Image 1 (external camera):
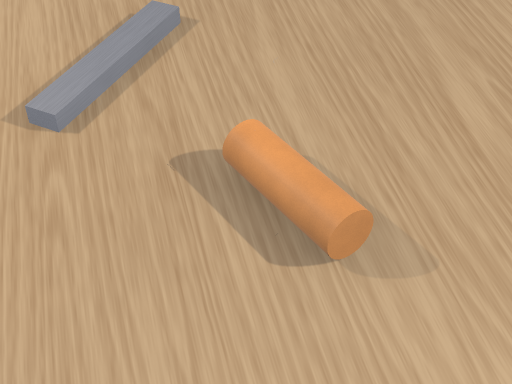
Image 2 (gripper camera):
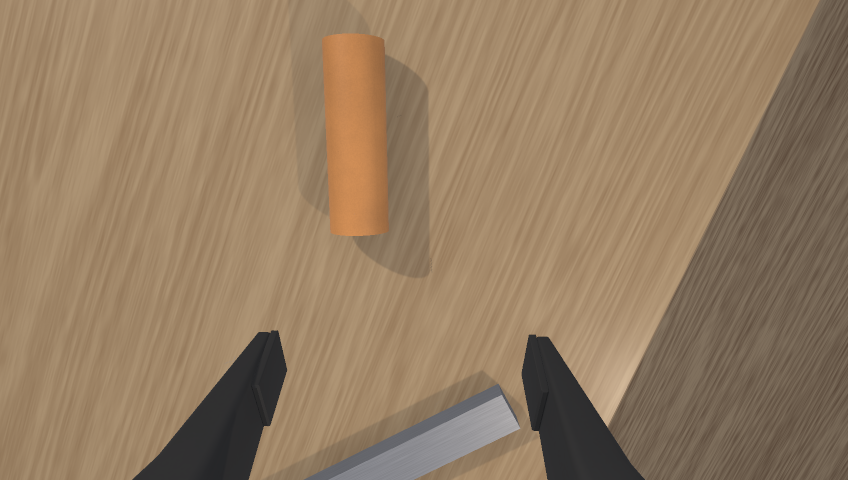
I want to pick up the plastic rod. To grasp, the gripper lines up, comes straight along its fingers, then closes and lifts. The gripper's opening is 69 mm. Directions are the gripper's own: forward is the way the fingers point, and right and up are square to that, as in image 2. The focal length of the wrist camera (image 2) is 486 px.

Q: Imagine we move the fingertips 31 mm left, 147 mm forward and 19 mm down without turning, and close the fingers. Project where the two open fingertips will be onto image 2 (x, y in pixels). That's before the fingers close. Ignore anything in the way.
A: [298, 171] and [422, 173]

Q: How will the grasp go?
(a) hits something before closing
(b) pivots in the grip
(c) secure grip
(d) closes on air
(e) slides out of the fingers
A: c

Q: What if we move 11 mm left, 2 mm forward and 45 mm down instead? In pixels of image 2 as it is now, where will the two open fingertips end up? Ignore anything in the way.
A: [274, 433] and [475, 437]

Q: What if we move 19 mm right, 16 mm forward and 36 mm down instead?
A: [364, 385] and [559, 389]

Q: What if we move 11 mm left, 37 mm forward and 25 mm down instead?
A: [289, 319] and [471, 322]

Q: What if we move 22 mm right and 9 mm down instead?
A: [360, 372] and [593, 376]
